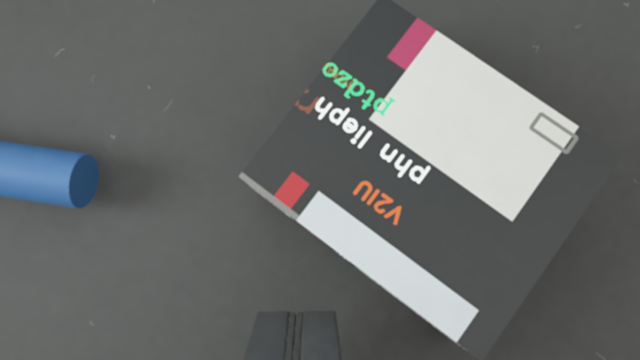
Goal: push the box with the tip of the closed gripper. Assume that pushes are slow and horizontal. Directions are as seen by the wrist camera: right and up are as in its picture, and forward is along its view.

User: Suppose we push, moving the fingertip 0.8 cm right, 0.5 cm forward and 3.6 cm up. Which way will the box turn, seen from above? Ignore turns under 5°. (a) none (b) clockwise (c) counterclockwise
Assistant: b

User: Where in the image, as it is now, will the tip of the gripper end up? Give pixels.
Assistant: (328, 202)

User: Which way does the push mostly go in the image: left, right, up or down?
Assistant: up

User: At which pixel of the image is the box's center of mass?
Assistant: (419, 175)
